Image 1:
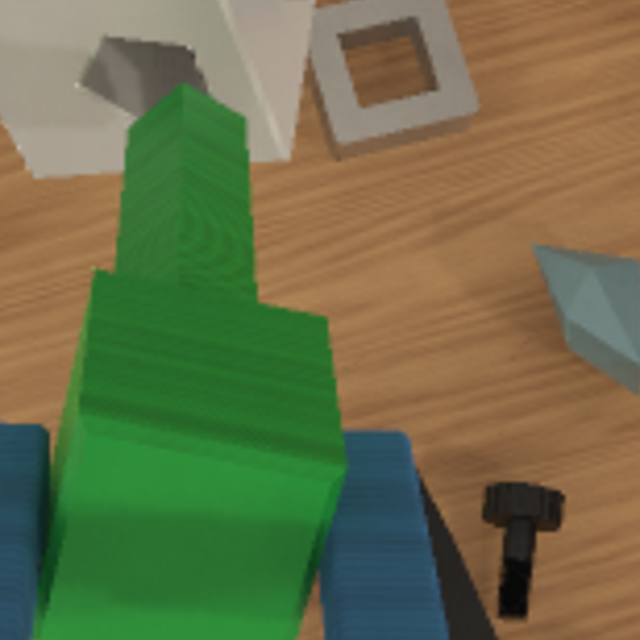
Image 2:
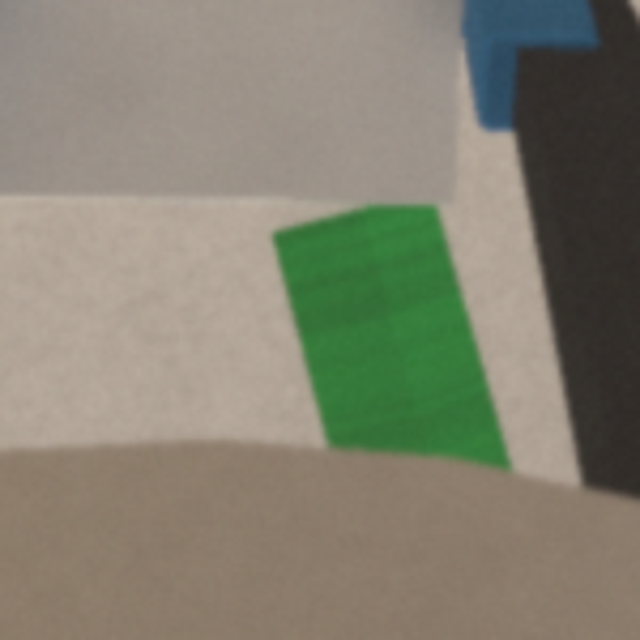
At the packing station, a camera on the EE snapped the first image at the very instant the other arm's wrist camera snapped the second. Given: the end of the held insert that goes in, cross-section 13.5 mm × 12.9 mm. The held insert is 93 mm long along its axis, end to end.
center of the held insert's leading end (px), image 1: (188, 141)
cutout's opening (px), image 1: (145, 82)
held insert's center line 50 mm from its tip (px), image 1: (185, 321)
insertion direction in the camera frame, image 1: [0.18, -0.83, 0.54]
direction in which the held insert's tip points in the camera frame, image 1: [0.06, -0.41, 0.91]
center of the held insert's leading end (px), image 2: (347, 210)
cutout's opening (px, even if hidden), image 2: (266, 107)
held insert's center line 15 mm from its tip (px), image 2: (400, 401)
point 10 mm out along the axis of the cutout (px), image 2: (264, 221)
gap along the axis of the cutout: 9.2 mm
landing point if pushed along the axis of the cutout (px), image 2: (350, 106)
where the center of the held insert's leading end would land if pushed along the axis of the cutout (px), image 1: (200, 79)

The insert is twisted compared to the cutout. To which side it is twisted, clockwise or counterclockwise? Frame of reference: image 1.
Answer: Clockwise

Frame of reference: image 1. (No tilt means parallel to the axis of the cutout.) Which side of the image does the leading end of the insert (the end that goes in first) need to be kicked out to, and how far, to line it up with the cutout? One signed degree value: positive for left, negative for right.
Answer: -3°

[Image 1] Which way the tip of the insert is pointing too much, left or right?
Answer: It points too much to the left.

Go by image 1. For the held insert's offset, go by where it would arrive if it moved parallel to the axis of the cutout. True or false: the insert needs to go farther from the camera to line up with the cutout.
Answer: True

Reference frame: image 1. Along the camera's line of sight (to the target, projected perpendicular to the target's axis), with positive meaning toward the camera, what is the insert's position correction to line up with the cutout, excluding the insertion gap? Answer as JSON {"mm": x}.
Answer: {"mm": -2.4}

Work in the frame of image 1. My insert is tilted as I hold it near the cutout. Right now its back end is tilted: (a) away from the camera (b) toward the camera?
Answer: b

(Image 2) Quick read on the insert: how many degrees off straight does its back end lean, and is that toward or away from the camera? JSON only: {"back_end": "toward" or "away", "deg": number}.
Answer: {"back_end": "toward", "deg": 29}
